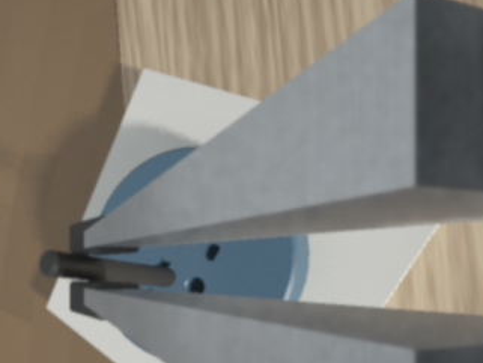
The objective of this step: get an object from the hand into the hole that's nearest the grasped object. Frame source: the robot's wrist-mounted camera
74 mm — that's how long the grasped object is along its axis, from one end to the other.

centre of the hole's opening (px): [195, 286]
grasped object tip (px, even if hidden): [168, 277]
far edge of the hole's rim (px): [186, 286]
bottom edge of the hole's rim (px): [195, 296]
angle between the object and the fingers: 61°
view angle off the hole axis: 24°
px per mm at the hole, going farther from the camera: 1.9
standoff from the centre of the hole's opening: 34 mm
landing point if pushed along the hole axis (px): [200, 276]
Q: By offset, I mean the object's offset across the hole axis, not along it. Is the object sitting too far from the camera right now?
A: No
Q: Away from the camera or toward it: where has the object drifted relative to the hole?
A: Toward it
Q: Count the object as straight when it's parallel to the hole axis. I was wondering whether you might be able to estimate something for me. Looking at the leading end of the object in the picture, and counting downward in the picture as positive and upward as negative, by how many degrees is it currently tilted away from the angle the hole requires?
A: +5°
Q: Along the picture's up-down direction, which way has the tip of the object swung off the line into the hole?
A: Downward
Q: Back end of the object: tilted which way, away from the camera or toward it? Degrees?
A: Away from the camera, 3°
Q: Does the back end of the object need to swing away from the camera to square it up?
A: No
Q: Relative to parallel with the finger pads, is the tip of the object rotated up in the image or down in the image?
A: down
